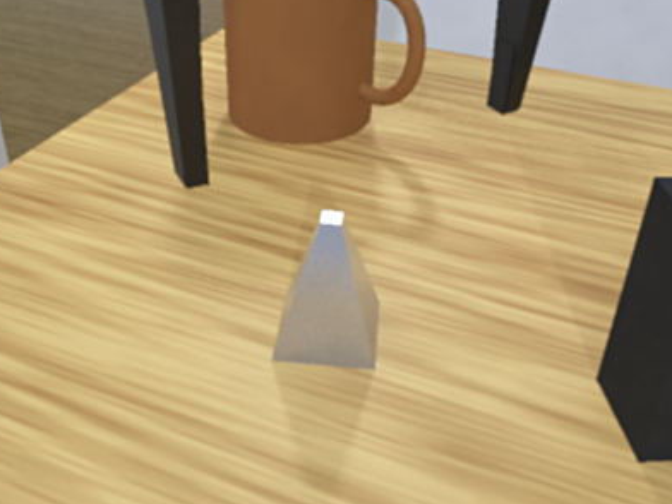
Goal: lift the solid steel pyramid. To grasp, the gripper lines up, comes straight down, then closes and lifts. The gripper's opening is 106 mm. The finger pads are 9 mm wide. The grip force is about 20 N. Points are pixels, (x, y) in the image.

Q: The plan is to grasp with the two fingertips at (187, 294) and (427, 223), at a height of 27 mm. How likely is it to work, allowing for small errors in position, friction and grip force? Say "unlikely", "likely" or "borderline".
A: unlikely
